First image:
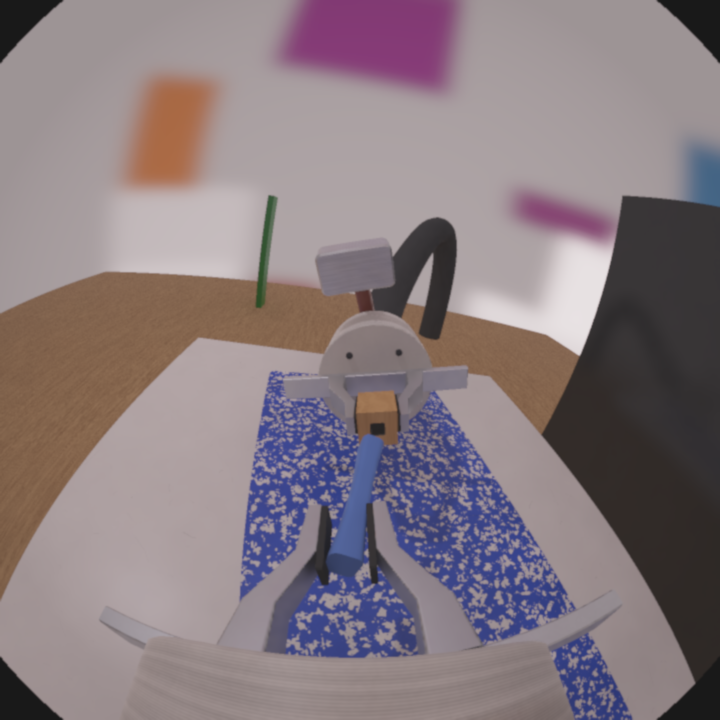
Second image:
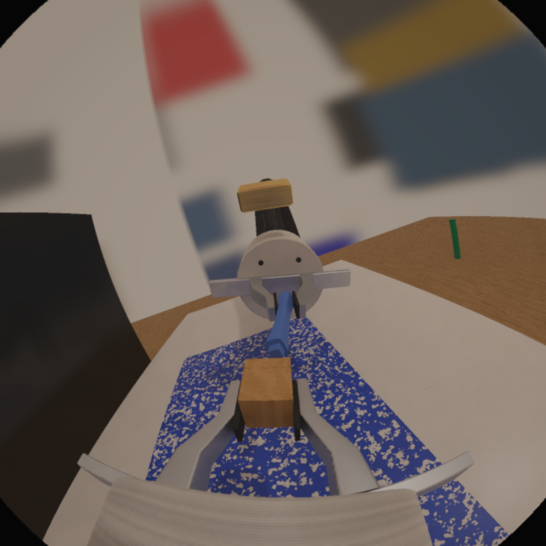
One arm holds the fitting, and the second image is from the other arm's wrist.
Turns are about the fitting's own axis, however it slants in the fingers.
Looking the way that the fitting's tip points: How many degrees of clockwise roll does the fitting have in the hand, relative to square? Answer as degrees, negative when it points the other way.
23.3
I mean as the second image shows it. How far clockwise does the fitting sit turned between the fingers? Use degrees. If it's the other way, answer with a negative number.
-23.3
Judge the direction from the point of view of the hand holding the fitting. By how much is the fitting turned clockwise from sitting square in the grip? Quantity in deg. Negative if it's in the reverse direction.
23.3
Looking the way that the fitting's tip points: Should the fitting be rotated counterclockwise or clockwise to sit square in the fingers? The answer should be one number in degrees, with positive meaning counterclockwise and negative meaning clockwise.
23.3
